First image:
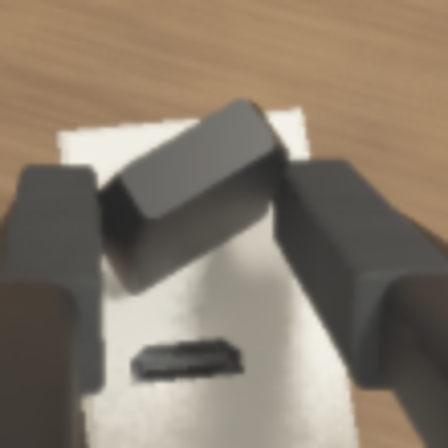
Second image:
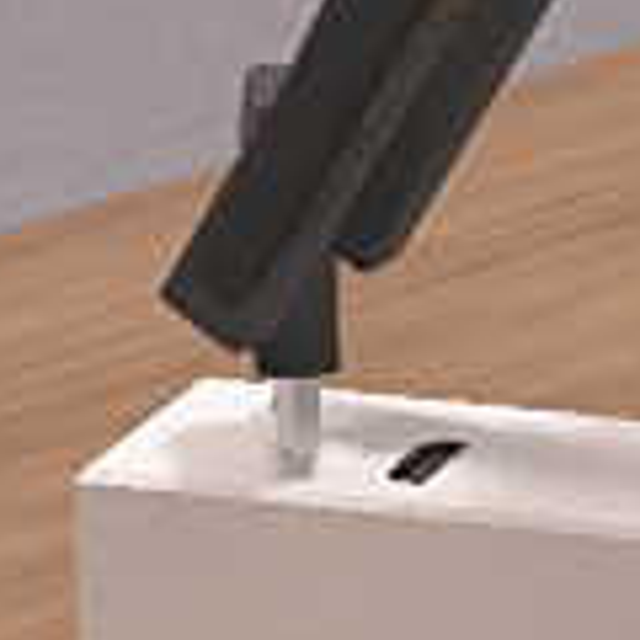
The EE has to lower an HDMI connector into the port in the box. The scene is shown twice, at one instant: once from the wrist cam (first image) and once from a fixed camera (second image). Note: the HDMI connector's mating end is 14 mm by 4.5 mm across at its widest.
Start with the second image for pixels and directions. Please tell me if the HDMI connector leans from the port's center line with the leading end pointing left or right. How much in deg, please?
0°
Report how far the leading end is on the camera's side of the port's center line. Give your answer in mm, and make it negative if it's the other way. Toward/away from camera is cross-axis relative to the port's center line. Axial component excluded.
-6
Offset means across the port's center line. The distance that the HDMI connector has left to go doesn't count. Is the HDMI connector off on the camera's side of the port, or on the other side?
the other side
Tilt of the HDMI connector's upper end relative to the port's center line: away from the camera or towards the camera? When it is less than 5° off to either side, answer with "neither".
neither
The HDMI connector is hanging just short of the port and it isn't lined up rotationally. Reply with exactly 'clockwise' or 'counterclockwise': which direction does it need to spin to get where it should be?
clockwise
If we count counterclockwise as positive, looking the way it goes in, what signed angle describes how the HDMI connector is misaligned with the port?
25°
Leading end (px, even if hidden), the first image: x=180, y=247
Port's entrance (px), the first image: x=186, y=360
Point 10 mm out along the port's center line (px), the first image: x=192, y=347
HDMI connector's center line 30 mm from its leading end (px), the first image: x=193, y=176
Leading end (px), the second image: x=294, y=433
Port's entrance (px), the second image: x=424, y=461
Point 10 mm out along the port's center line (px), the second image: x=423, y=366
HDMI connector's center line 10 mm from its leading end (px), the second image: x=291, y=338
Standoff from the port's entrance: 1 mm
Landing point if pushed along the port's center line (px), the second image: x=294, y=445
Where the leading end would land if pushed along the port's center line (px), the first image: x=179, y=250
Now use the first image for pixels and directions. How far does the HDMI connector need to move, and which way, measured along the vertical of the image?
14 mm toward the bottom
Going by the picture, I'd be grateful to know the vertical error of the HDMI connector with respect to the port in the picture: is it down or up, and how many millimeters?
Up, 14 mm
